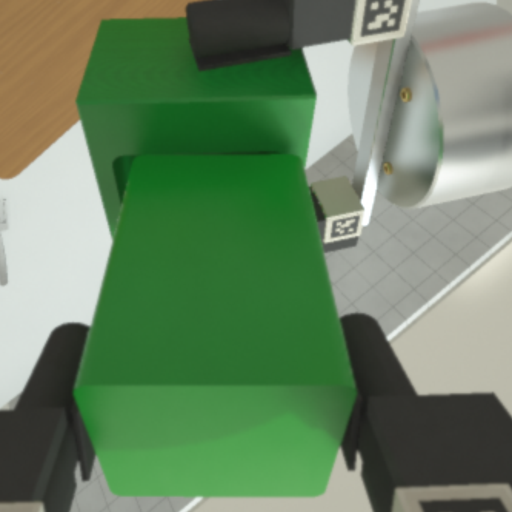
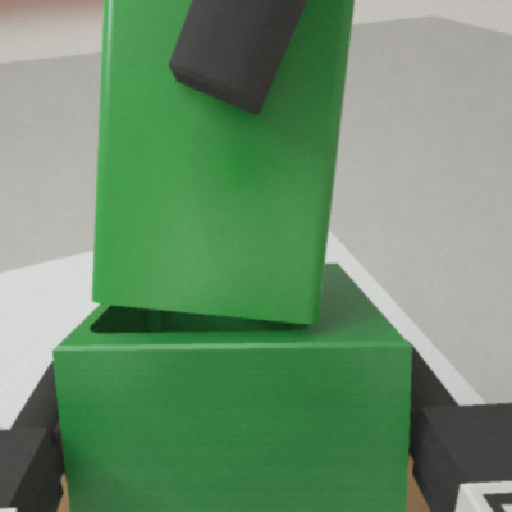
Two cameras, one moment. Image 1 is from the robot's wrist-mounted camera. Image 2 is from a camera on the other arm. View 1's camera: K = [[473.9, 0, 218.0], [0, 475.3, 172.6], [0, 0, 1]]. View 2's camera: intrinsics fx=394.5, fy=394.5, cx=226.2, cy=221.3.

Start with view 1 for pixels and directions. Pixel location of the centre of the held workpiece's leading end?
(218, 218)

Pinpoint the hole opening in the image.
(201, 212)

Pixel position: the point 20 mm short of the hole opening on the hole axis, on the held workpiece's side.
(201, 261)

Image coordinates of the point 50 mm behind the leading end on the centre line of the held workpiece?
(217, 361)

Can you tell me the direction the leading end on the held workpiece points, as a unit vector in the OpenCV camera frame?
[0.01, -0.60, 0.80]

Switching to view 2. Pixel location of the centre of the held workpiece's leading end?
(212, 282)

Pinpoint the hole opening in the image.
(207, 293)

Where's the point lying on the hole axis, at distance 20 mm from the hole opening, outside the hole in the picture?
(204, 226)

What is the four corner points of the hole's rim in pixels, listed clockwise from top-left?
(142, 271), (288, 267), (312, 330), (83, 333)

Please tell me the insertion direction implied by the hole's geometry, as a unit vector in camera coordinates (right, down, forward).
[0.04, 0.99, 0.15]

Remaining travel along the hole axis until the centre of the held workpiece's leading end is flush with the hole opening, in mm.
5 mm

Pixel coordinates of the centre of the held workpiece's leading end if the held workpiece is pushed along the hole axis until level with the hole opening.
(213, 300)

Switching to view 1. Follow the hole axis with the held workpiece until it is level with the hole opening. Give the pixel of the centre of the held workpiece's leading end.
(217, 206)

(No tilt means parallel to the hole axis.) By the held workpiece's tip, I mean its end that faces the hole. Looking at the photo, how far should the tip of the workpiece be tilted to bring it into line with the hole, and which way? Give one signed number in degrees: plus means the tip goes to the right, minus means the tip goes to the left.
-2°

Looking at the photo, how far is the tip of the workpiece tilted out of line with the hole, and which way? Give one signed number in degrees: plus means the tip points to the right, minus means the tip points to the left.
2°

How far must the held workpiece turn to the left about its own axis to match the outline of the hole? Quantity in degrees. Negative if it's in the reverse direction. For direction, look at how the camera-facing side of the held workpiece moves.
0

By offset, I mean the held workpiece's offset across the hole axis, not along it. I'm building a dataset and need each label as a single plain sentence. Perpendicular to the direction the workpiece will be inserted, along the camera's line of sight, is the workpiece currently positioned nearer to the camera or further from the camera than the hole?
It is positioned nearer to the camera.

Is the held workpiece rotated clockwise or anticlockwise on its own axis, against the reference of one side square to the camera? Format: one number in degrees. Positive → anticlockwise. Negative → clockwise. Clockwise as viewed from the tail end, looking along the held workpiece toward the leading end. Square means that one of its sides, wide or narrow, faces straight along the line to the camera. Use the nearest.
1

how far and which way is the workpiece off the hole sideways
6 mm right

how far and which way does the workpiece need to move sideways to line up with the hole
6 mm left

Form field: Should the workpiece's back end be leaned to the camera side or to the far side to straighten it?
The back end should be leaned 7° to the far side.

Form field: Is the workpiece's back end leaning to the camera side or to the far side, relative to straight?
The back end leans 7° to the camera side.
